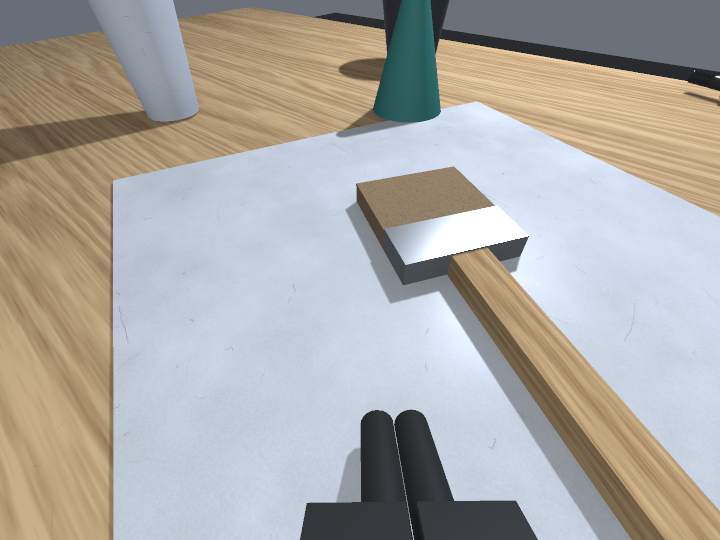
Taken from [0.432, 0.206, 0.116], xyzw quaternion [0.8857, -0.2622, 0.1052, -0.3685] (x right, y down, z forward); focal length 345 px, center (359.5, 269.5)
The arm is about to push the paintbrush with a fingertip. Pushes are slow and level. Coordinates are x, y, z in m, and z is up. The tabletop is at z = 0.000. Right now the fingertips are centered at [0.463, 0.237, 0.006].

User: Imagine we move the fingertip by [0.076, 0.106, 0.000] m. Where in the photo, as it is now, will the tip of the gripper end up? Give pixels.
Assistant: [389, 192]

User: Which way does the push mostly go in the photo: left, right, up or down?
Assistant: up

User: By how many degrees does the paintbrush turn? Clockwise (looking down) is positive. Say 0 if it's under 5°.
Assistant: 37

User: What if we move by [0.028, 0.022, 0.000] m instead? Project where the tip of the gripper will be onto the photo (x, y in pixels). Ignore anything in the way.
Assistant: [417, 331]
